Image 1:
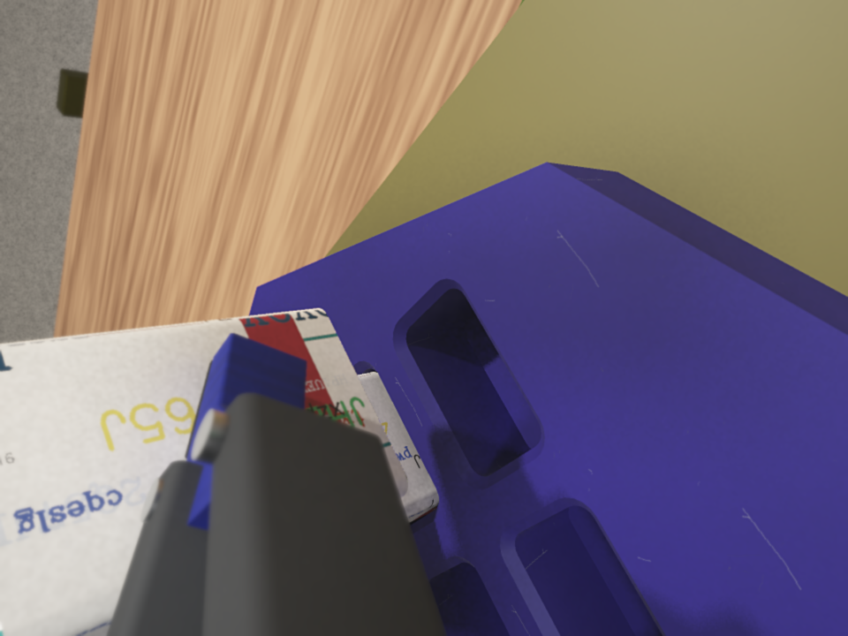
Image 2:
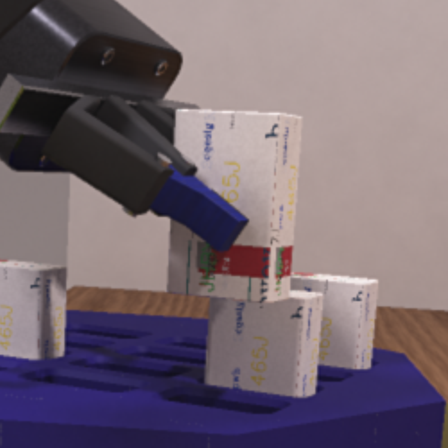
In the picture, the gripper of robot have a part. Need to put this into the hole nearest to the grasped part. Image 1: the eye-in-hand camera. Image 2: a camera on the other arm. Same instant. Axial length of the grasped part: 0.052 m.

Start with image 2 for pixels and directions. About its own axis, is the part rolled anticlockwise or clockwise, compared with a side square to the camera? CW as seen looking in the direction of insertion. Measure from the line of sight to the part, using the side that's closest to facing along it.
Clockwise

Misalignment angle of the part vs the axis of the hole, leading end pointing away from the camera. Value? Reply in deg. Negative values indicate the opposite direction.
0

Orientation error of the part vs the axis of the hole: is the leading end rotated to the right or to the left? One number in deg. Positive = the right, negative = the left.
0
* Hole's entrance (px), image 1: [461, 383]
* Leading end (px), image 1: [337, 416]
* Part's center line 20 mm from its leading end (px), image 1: [225, 447]
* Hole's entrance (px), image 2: [221, 399]
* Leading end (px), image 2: [227, 295]
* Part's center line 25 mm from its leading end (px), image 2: [233, 208]
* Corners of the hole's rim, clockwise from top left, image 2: [153, 397], [182, 387], [287, 402], [263, 413]
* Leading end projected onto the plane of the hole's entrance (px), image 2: [221, 399]
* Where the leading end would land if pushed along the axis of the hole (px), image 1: [461, 384]
